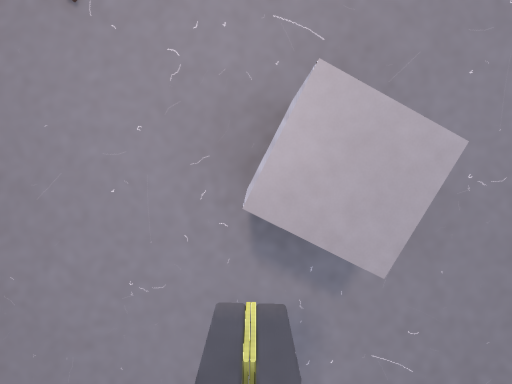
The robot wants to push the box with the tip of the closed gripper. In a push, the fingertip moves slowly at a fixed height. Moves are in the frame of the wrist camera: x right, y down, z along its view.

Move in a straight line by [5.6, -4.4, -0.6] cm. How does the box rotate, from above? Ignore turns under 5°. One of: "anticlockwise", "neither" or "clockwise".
anticlockwise
